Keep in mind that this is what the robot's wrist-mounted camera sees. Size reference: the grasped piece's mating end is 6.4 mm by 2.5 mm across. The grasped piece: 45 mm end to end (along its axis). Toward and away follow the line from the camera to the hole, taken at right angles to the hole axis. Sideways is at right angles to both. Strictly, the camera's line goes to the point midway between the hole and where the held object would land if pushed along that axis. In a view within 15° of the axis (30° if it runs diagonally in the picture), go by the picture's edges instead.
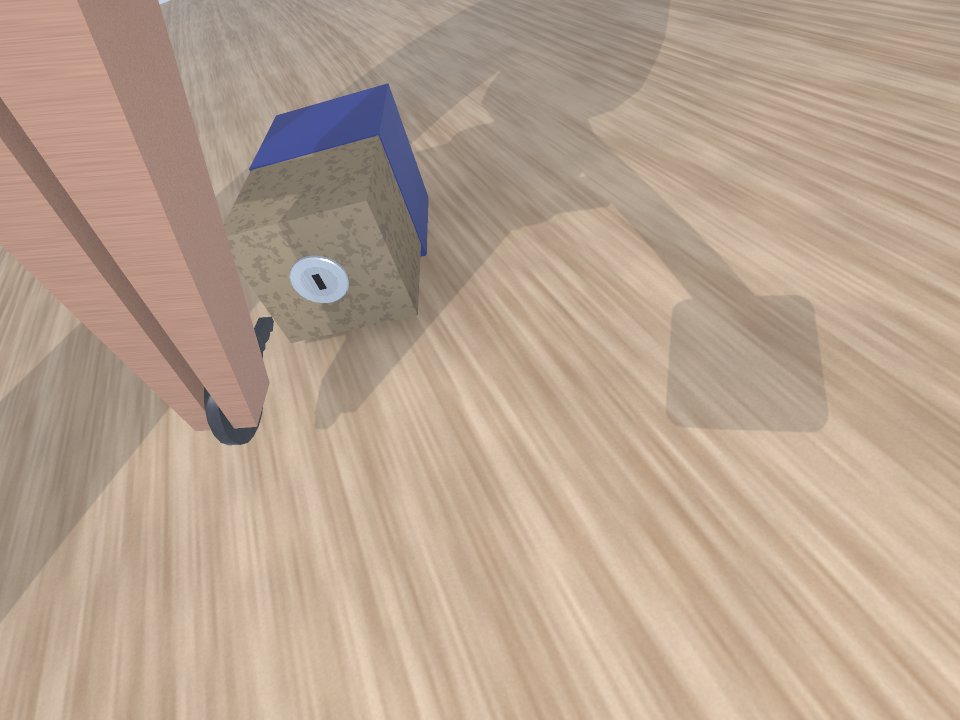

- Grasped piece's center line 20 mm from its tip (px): [249, 364]
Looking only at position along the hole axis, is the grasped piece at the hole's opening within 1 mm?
No
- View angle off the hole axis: 40 degrees
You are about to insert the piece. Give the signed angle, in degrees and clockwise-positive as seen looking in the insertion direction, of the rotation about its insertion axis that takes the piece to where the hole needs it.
-11°
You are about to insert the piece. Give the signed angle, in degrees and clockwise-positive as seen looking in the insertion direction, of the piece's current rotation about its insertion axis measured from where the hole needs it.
+11°
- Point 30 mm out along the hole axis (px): [303, 344]
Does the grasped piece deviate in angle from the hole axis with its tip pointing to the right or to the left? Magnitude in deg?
3 degrees right
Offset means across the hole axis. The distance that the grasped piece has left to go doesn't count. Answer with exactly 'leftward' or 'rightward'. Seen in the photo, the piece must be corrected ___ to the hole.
rightward
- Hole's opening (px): [319, 281]
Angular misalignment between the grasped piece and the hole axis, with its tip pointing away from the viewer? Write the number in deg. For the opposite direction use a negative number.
+1
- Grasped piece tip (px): [268, 319]
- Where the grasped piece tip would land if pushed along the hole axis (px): [281, 279]
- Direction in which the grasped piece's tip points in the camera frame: [0.00, -0.70, 0.71]
